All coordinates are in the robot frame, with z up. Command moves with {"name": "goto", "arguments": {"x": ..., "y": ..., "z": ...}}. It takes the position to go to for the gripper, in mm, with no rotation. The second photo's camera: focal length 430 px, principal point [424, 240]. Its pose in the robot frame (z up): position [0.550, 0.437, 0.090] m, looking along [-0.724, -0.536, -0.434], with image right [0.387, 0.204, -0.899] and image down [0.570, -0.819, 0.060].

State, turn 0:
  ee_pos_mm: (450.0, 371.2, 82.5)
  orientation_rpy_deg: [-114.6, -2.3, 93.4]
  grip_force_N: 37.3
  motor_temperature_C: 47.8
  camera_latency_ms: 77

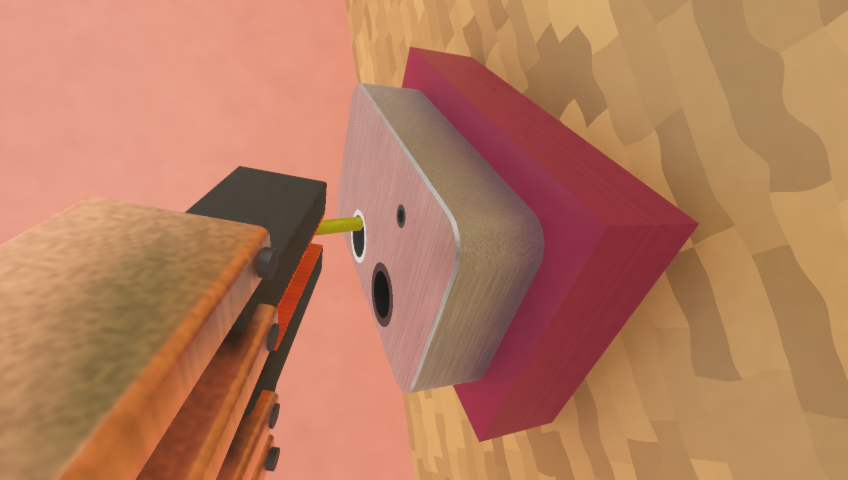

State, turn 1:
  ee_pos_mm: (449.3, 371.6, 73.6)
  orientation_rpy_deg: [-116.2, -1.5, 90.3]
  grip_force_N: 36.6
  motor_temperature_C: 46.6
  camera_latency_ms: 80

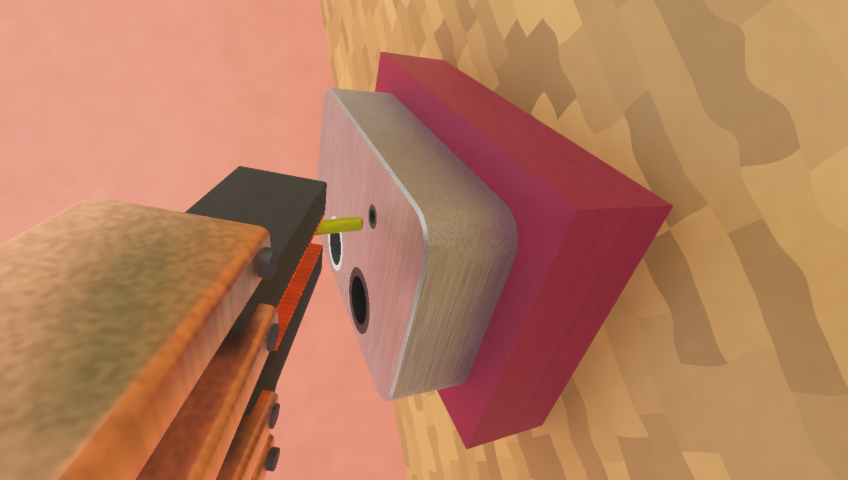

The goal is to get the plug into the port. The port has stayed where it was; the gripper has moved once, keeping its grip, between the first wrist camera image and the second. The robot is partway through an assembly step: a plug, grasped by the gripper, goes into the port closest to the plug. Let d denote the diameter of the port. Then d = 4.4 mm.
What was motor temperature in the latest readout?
46.6 C
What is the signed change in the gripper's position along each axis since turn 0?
(-0.7, 0.4, -8.9)
